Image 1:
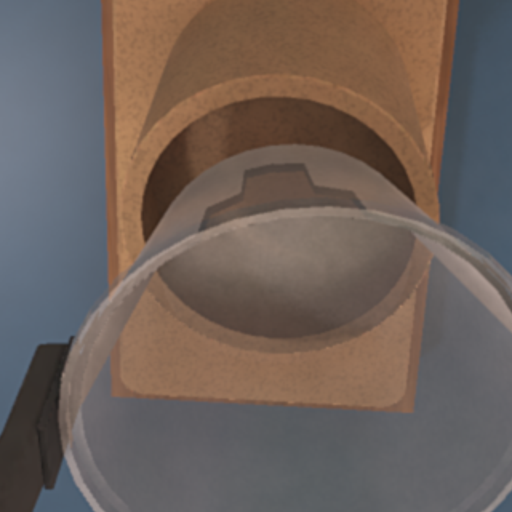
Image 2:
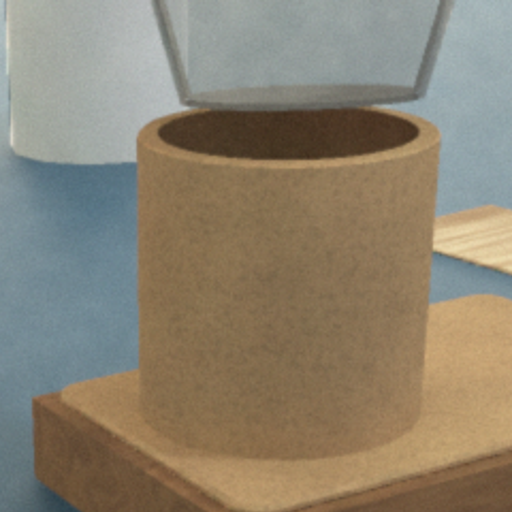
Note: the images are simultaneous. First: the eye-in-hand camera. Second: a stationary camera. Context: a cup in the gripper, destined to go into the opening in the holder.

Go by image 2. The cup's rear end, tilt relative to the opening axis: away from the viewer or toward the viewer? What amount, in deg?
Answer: 6° away
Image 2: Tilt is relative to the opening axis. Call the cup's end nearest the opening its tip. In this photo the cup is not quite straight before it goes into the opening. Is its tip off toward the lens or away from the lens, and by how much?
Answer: Toward the lens, 6°
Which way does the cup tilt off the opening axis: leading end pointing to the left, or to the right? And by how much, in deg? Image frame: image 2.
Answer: 1° right
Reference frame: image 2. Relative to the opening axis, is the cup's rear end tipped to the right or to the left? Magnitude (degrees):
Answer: 1° left
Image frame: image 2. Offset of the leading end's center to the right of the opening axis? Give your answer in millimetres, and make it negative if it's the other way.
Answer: 2
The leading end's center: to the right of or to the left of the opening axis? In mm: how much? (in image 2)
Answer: 2 mm right
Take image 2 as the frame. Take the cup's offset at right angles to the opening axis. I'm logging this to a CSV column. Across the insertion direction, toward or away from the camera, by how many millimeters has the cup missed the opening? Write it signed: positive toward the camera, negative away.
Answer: -3
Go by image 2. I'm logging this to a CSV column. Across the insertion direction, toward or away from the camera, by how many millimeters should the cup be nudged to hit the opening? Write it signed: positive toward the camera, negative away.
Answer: 3
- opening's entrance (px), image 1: [278, 223]
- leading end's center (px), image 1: [286, 260]
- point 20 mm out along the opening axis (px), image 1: [274, 296]
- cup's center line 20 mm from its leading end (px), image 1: [298, 346]
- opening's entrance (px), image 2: [287, 130]
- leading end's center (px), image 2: [301, 99]
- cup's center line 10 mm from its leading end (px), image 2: [302, 38]
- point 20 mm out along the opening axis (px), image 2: [291, 8]
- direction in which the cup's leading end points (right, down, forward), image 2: [0.04, 0.94, 0.33]
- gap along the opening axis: 5 mm
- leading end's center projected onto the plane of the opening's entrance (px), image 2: [300, 126]
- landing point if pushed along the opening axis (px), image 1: [286, 244]
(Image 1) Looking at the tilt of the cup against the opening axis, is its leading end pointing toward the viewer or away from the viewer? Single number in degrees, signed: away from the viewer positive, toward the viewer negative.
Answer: -3
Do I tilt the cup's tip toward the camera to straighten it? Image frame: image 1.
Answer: No.
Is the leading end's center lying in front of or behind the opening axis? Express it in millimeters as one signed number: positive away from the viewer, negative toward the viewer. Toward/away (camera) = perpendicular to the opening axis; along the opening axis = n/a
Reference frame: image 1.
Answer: 4
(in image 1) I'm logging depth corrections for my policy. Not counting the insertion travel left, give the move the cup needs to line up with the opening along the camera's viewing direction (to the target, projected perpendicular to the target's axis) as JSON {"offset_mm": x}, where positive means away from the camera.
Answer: {"offset_mm": -4}
